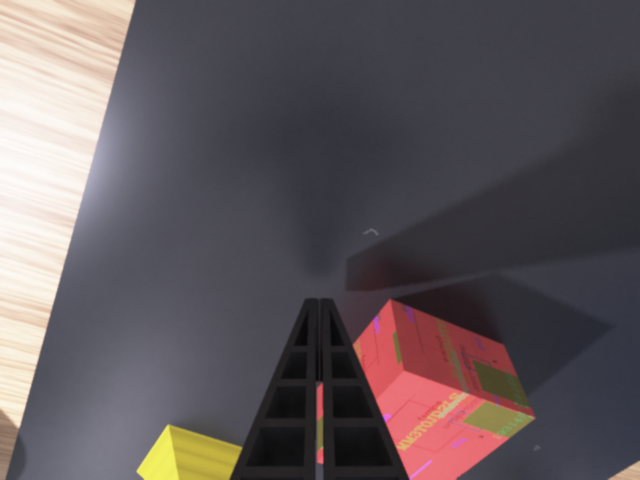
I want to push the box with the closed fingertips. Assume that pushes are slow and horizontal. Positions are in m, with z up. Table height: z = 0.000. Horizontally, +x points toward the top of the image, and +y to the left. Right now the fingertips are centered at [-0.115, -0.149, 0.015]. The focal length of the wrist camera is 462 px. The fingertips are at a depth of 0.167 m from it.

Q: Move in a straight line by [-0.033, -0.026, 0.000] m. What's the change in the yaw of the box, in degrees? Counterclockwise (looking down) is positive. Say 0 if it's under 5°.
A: 0

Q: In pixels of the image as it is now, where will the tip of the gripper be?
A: [384, 373]

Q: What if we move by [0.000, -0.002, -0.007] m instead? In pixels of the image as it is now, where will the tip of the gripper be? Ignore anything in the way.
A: [324, 300]

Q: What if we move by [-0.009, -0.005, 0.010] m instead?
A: [334, 352]

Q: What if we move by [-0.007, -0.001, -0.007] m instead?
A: [321, 314]
